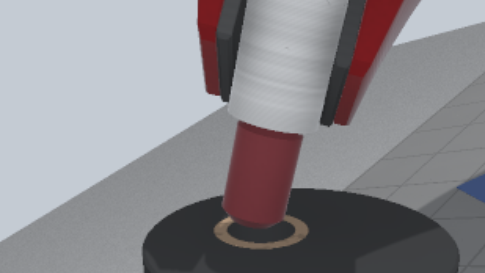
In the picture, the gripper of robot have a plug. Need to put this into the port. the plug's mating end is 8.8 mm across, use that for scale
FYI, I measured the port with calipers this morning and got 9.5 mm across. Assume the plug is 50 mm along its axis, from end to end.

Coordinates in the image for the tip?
(251, 219)
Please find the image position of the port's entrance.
(261, 229)
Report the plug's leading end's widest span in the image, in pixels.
44
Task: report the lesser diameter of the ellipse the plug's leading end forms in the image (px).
16
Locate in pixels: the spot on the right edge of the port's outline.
(295, 229)
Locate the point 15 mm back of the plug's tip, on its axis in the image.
(274, 111)
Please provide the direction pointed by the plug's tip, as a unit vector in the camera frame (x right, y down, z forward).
[-0.20, 0.86, 0.46]
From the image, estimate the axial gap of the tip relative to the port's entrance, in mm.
1.4
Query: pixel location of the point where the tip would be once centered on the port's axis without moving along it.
(261, 220)
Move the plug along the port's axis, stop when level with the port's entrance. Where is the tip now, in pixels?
(251, 228)
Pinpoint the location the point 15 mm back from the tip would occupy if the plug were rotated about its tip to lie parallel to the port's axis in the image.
(250, 109)
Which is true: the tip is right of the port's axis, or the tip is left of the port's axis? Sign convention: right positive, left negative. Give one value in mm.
-1.3
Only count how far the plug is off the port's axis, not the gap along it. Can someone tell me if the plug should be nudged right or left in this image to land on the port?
It should be nudged right.
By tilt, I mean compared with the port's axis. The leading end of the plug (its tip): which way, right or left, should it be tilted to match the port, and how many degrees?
Right, 12°
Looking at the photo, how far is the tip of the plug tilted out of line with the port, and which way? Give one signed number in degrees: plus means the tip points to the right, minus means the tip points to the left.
-12°
